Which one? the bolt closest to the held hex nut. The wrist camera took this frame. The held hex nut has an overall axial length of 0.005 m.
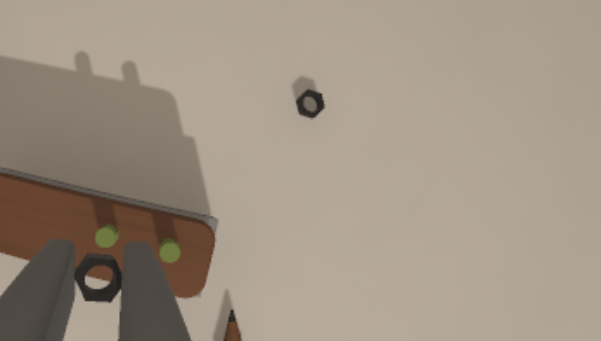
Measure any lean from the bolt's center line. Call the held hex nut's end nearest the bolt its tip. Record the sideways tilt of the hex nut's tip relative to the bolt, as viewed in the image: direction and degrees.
Left, 14°
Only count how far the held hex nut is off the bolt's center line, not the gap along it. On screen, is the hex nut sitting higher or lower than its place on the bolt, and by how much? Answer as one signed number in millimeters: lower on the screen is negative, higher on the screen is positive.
-5.9 mm
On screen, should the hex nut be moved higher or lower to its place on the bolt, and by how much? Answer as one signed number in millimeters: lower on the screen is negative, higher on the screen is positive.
+5.9 mm
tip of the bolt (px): (105, 237)
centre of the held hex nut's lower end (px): (97, 274)
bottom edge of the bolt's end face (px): (105, 247)
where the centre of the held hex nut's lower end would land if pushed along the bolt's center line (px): (110, 258)
